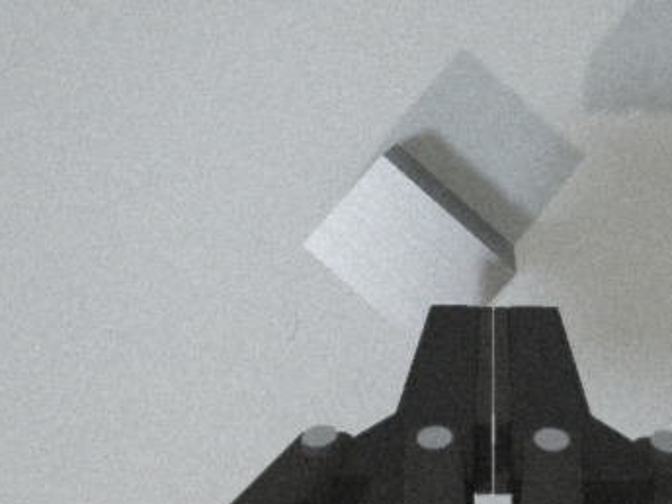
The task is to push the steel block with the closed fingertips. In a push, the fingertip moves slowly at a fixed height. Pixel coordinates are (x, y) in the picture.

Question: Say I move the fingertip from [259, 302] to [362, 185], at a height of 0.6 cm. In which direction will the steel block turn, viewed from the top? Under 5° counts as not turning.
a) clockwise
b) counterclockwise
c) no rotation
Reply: a
